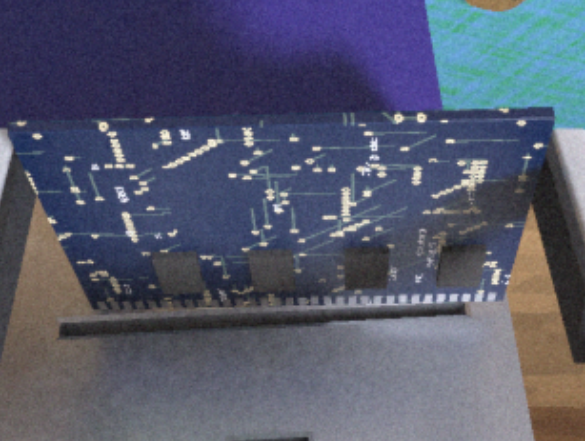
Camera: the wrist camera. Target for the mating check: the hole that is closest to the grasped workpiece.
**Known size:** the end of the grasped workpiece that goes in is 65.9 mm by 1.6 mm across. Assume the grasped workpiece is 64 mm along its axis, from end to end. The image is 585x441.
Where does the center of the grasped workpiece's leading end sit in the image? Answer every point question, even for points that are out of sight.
(296, 300)
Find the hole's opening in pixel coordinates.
(263, 317)
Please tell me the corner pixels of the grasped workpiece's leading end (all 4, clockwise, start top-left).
(101, 299), (493, 291), (495, 301), (100, 310)
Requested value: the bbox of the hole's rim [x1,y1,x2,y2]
[63, 300, 462, 335]
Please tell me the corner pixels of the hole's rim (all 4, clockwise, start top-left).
(64, 321), (460, 300), (462, 313), (63, 335)
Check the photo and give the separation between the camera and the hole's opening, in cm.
20.8 cm
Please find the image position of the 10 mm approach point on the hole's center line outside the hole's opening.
(264, 296)
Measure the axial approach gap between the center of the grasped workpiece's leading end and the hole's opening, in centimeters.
0.4 cm
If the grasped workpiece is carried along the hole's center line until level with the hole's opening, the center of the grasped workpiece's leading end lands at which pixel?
(295, 309)
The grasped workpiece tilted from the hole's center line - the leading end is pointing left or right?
Right
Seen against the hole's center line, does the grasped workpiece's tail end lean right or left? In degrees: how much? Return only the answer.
Left, 3.4 deg
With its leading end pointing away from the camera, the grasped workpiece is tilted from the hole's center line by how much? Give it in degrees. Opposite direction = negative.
0.3
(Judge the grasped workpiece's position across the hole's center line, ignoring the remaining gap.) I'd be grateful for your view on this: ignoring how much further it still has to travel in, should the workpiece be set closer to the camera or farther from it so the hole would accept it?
closer
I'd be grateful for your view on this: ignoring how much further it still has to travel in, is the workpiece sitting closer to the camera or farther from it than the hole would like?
farther
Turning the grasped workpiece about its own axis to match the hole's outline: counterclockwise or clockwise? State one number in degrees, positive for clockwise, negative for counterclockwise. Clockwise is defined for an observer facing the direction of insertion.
-2.8
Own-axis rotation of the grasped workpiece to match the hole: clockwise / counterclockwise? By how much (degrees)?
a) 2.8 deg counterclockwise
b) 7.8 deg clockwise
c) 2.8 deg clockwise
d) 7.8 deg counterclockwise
a
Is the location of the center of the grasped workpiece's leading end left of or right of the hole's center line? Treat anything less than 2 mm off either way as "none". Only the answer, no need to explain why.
Right
